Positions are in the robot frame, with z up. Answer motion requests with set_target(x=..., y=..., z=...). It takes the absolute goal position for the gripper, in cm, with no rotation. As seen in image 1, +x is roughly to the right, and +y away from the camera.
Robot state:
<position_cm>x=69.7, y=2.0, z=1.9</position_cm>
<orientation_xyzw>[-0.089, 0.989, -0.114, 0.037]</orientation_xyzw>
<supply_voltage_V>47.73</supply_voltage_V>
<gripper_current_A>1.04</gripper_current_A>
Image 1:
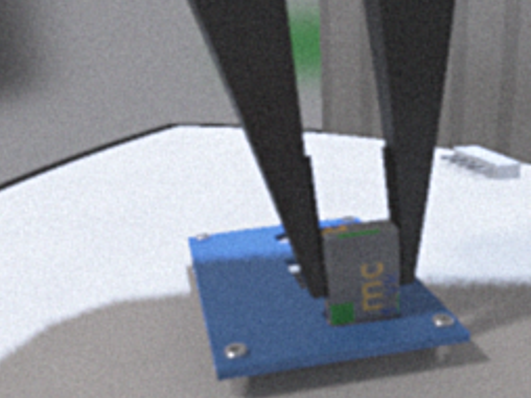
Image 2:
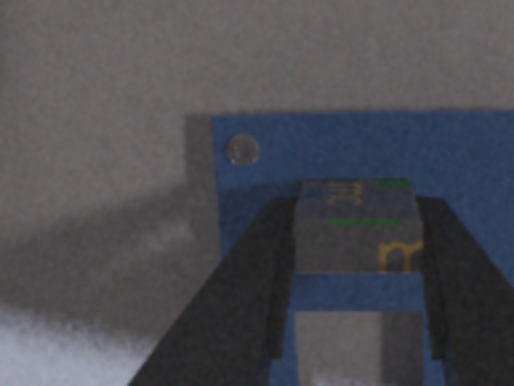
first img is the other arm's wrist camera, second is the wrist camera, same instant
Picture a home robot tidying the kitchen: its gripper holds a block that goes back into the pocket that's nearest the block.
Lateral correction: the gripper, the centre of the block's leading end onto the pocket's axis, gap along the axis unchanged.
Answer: set_target(x=69.7, y=2.1, z=1.9)

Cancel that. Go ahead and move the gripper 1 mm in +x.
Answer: set_target(x=69.8, y=2.0, z=1.9)
